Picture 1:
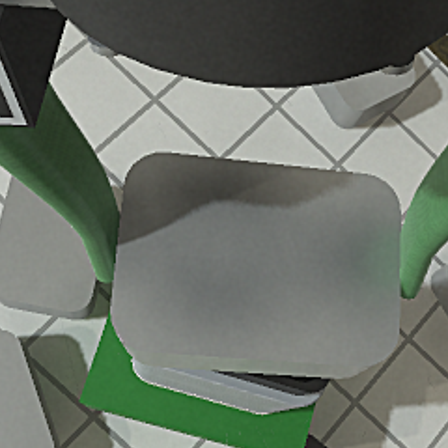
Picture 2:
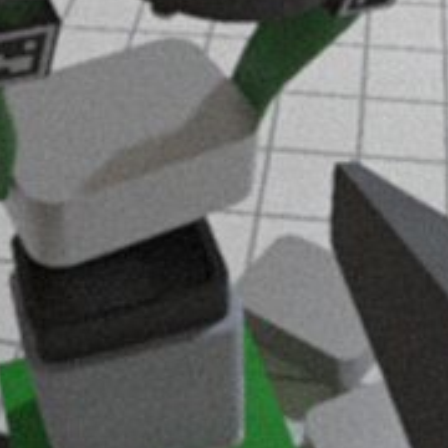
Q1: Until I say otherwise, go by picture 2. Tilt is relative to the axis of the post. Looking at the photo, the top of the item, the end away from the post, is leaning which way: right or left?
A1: right
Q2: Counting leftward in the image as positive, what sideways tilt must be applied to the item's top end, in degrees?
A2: 5°
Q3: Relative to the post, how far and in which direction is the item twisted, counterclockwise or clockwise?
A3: It's twisted 12° counterclockwise.
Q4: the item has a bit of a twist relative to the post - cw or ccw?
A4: ccw
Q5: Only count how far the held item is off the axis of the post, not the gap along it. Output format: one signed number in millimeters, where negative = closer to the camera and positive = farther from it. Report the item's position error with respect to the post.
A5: 1.6
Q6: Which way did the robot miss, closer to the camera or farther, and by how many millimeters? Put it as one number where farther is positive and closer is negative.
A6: +1.6 mm
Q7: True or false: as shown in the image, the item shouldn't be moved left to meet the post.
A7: False
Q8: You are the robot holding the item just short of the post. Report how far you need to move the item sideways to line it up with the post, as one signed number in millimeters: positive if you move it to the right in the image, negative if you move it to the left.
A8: -3.9 mm
